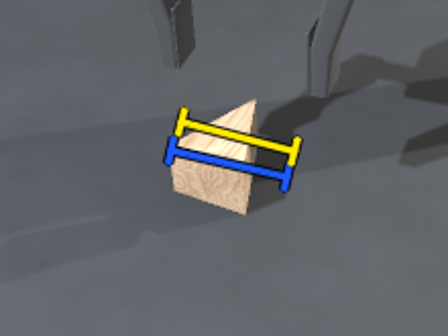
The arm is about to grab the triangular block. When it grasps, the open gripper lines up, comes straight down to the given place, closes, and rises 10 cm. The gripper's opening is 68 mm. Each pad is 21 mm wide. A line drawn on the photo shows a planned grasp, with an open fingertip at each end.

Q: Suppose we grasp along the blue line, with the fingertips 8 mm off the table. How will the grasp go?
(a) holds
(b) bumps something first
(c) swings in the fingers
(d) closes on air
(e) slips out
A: a
